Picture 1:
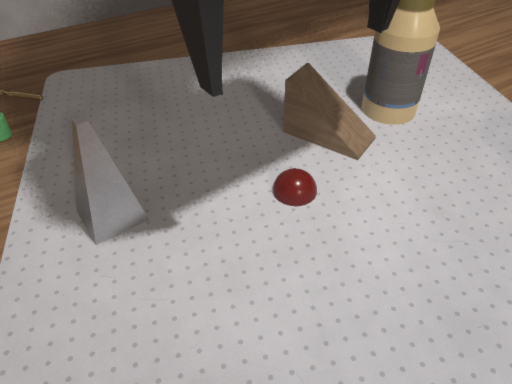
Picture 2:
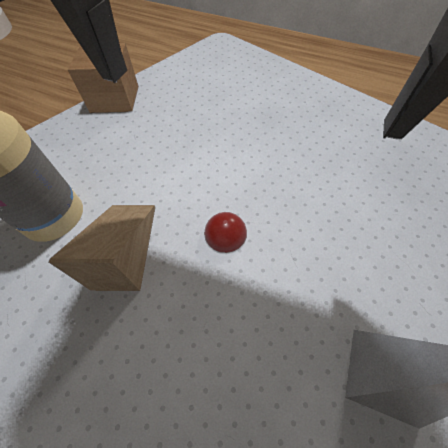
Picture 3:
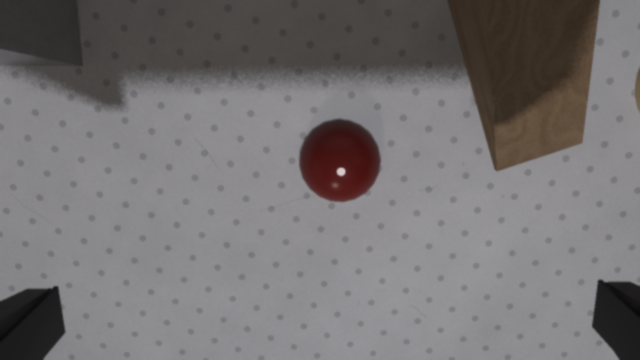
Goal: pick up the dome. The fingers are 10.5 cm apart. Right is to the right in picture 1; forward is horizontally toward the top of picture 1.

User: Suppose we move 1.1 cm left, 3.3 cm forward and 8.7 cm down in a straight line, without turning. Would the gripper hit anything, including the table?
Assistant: Yes.
